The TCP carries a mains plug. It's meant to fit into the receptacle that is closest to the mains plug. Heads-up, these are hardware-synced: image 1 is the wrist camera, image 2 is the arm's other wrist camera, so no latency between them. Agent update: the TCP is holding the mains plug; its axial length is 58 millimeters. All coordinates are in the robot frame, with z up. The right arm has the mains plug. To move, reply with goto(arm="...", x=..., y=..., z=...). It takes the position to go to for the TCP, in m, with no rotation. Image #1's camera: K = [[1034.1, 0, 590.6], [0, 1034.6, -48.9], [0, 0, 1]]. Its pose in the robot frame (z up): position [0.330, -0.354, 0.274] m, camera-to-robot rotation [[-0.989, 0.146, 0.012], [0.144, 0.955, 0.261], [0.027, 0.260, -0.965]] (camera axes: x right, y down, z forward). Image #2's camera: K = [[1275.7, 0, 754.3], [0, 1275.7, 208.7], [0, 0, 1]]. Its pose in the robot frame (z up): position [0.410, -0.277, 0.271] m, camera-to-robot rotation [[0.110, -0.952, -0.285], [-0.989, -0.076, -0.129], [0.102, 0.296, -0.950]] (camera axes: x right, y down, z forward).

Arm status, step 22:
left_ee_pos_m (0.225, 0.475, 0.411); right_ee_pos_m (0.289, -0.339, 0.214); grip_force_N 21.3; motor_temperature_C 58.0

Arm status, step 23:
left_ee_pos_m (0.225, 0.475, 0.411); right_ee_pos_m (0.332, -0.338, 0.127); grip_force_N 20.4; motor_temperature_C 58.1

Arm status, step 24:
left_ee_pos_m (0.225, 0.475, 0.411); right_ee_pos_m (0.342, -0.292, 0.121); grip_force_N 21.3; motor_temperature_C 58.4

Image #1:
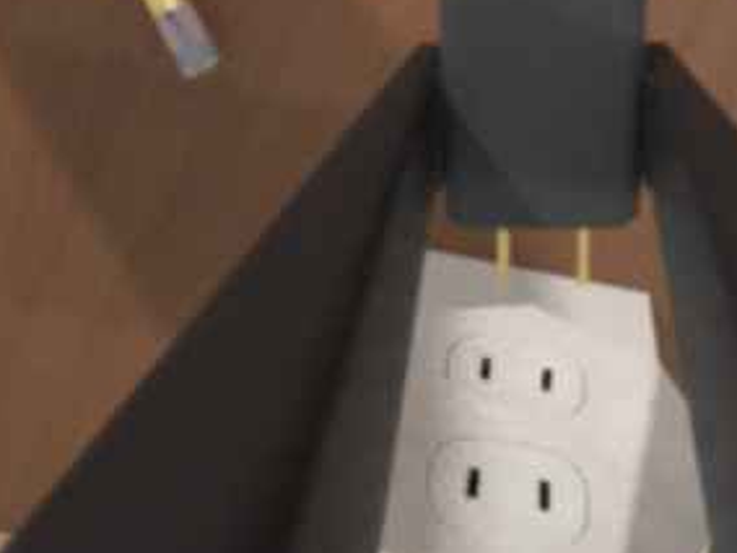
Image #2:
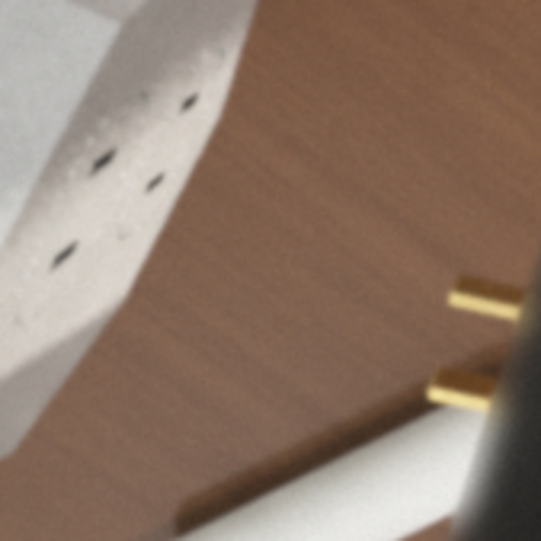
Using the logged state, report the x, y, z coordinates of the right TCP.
(0.342, -0.292, 0.121)

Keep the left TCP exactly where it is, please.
goto(arm="left", x=0.225, y=0.475, z=0.411)
